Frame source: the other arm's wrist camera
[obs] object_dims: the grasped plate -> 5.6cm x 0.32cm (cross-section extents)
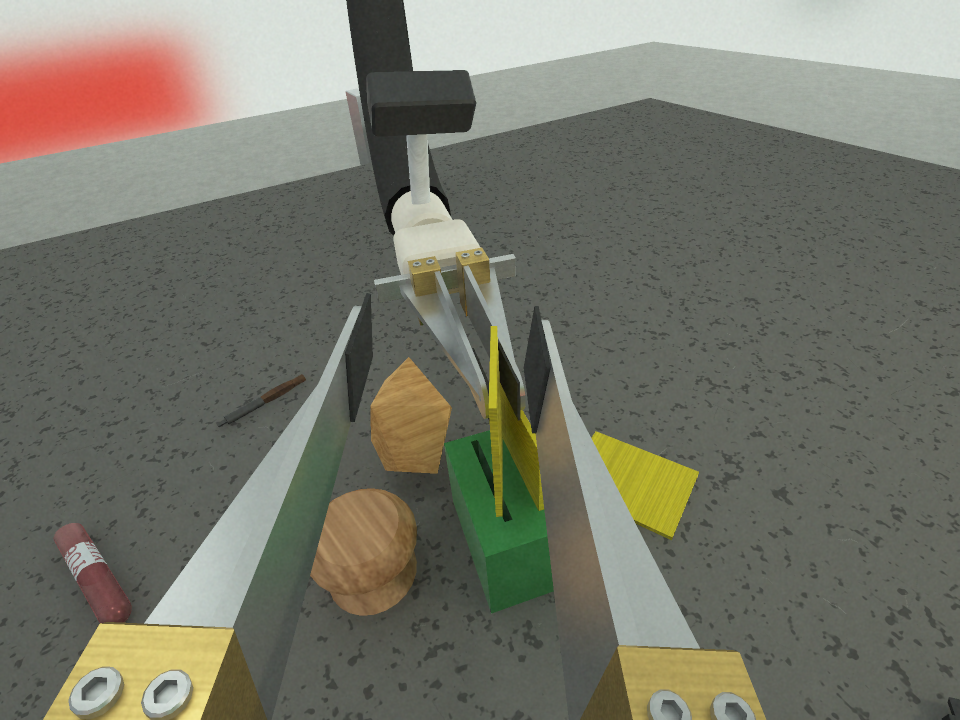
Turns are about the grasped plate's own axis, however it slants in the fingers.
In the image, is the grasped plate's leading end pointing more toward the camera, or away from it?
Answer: away
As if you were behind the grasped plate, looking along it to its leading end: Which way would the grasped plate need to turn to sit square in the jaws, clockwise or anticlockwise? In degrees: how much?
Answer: anticlockwise, 17°
